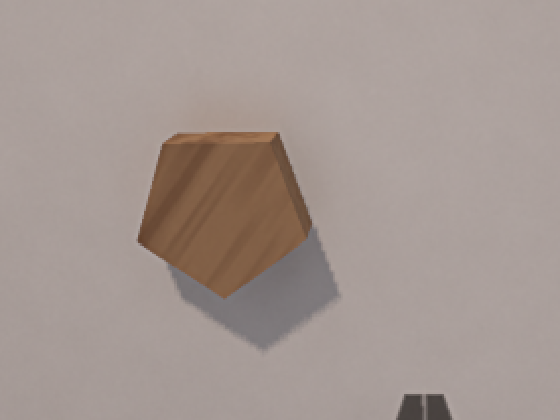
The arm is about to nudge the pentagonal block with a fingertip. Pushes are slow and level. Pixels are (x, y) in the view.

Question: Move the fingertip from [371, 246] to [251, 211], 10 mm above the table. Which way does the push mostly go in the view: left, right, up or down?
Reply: left

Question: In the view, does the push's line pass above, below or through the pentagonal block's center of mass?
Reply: Through it

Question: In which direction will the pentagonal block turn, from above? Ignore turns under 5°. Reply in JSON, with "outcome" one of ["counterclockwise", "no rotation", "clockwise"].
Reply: {"outcome": "no rotation"}
